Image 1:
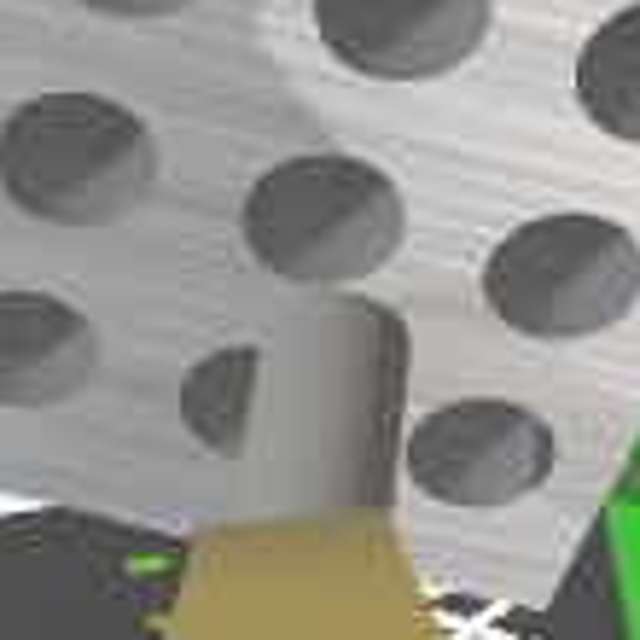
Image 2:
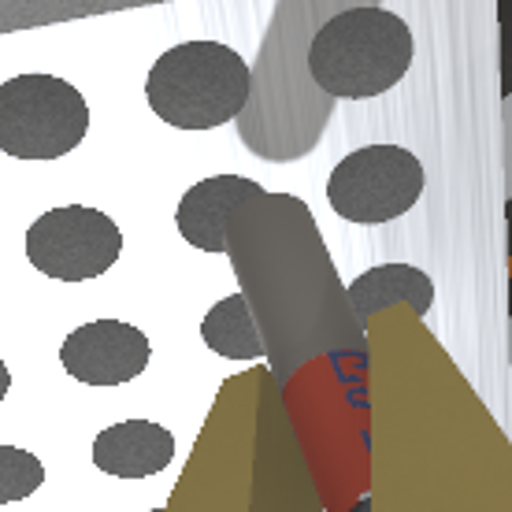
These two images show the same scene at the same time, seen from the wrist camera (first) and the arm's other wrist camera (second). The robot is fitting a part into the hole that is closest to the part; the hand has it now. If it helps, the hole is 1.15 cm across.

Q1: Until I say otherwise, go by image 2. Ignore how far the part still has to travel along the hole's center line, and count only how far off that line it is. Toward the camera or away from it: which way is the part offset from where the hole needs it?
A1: Toward

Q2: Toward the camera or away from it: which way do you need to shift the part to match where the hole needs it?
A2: Away

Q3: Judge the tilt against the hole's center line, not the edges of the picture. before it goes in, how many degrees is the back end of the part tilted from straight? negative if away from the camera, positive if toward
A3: -3.1°

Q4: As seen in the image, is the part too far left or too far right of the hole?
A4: Too far right

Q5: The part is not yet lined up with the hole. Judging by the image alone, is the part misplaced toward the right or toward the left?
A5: Toward the right

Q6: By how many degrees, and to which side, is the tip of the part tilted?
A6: 7.3° to the left

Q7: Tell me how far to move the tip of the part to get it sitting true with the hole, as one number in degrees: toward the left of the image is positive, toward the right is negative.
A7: -7.3°

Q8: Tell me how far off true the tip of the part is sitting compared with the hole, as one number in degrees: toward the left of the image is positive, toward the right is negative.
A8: 7.3°
